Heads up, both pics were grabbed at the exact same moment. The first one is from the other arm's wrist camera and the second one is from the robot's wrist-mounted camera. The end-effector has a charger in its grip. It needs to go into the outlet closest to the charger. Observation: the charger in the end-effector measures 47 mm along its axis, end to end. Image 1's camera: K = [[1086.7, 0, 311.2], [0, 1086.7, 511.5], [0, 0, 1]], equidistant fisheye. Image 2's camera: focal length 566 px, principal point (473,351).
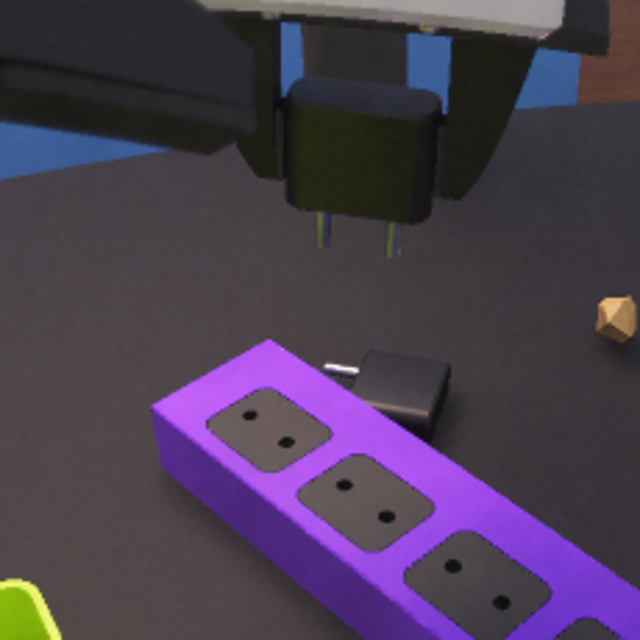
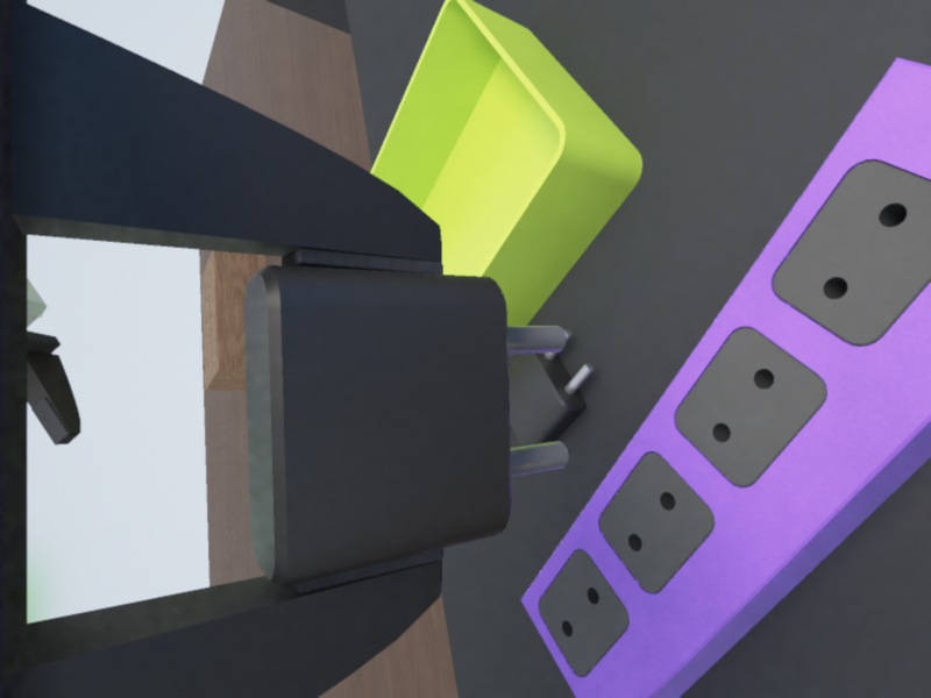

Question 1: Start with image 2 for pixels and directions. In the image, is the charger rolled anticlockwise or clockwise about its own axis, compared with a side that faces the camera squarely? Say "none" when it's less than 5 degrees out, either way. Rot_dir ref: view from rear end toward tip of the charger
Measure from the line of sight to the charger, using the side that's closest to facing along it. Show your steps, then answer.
Across its tip, its midline runs from (559,326) to (562,466)
Square to the camera, that would run from (553,327) to (568,467)
So it's rolled about 7° clockwise
Final answer: Clockwise
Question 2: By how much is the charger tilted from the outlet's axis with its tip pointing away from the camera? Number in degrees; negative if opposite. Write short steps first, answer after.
If it were straight, the charger would be seen about 45° from end-on
It's seen about 49° from end-on
Its rear end leans 49 - 45 = 4° further from the camera, so its tip points nearer to the camera
Final answer: -4
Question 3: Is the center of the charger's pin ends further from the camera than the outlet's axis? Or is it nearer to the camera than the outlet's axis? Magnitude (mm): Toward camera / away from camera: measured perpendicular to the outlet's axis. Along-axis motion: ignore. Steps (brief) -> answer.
Image 2: tip at (560,396), outlet at (742,406)
Image 1: tip at (356,249), outlet at (365,500)
Let g be the gap along the axis, d the offset away from image 2's camera, and s the offset downward in image 2
s ≈ -2.3 mm
In image 2 it looks 26.9 mm out along the axis: 0.48 g + 0.88 d + 0.01 s = 26.9
In image 1 it looks 67.1 mm out along the axis: 0.7 g - 0.71 d - 0.08 s = 67.1
Solving: g = 81.5 mm, d = -13.9 mm
Final answer: Nearer, 13.9 mm
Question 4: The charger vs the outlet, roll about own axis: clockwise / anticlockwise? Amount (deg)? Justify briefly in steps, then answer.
Across its tip, its midline runs from (559,326) to (562,466)
Matched to the outlet, that would run from (589,339) to (535,447)
So it's rolled about 37° anticlockwise
Final answer: Anticlockwise, 37 degrees
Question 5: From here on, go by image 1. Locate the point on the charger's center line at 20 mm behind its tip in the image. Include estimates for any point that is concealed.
(360,187)
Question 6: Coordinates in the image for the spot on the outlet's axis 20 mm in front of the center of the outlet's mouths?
(364,453)
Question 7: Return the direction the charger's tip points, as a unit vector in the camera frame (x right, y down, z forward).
[-0.01, 0.64, 0.77]
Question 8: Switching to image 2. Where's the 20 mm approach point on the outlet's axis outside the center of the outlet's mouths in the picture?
(699,407)
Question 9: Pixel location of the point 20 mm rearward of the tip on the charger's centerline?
(455,406)
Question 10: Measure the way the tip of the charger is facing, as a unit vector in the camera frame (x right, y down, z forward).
[0.84, -0.03, 0.53]
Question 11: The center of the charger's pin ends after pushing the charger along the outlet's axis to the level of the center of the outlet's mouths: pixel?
(796,397)
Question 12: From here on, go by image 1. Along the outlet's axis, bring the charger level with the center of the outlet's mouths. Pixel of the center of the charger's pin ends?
(362,468)
